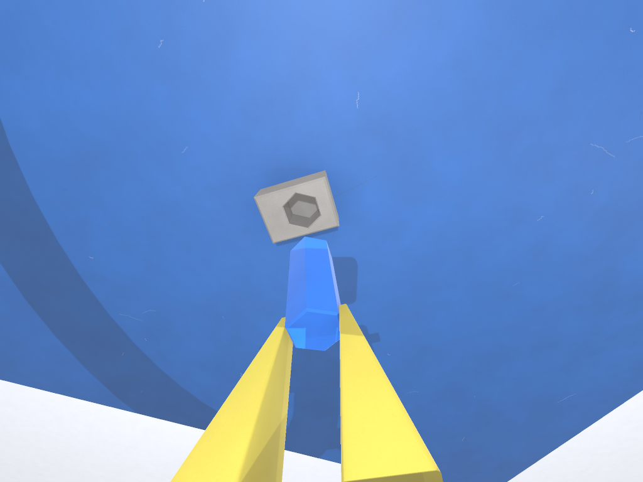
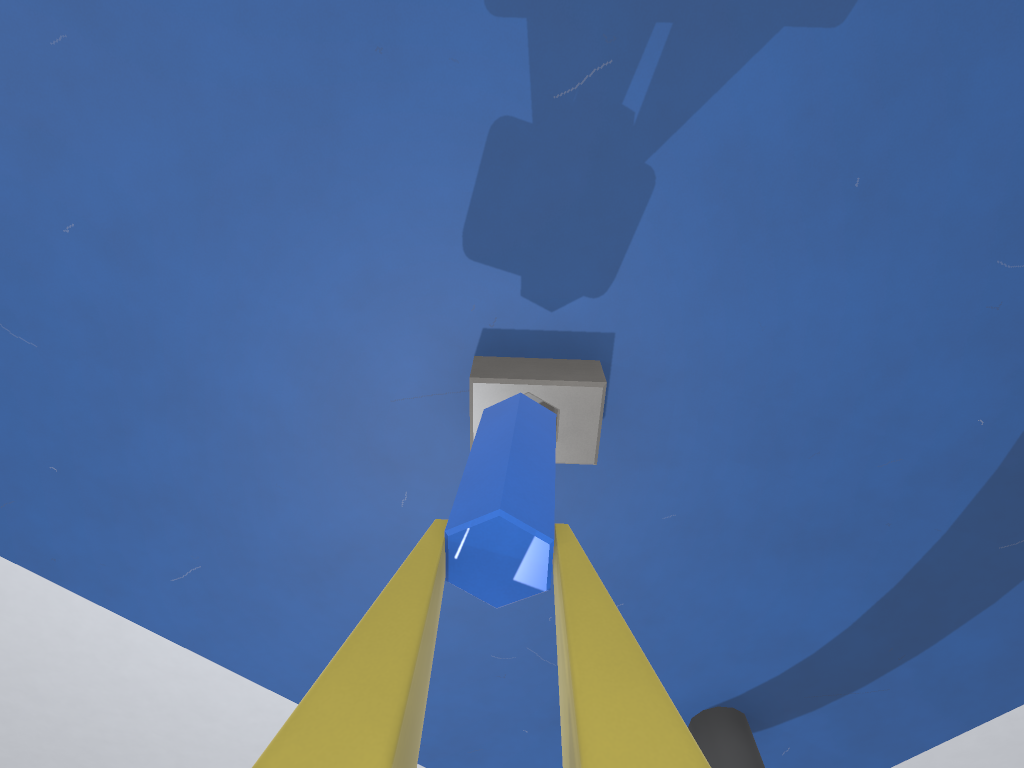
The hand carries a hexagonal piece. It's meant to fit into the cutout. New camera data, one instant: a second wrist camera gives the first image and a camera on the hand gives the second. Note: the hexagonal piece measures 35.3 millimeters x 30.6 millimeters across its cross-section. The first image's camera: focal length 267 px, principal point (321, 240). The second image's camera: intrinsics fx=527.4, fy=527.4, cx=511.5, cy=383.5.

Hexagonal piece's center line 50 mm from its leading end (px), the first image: (313, 292)
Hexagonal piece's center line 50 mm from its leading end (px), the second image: (508, 495)
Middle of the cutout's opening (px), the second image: (526, 424)

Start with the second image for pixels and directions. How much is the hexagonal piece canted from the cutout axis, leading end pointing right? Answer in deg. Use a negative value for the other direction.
4

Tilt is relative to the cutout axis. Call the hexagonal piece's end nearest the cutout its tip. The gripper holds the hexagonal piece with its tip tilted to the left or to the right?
The tip is tilted to the right.

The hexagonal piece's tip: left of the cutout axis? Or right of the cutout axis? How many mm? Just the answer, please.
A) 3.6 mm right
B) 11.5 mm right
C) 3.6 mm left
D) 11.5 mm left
C

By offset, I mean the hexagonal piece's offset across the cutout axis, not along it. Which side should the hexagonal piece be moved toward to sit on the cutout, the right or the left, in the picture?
right
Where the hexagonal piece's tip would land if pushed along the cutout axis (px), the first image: (313, 231)
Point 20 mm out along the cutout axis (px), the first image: (299, 219)
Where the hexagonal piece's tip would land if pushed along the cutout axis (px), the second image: (519, 384)
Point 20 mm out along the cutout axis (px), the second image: (527, 445)
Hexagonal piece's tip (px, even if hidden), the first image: (311, 253)
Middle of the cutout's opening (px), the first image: (301, 211)

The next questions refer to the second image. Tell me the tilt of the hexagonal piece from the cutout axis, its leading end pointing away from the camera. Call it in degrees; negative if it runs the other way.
4

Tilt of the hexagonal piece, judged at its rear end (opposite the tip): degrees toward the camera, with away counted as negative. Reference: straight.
4°
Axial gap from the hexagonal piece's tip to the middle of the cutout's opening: 44.5 mm
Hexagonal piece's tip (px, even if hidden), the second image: (519, 429)

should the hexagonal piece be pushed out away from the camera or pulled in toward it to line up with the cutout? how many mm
pushed out away from the camera, 23.6 mm

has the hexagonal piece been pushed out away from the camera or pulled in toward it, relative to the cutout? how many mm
pulled in toward the camera, 23.6 mm

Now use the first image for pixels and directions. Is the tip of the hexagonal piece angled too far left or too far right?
Too far left

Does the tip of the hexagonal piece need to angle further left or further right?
Further right

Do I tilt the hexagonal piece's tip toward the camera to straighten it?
No.

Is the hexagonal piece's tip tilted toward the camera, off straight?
Yes.
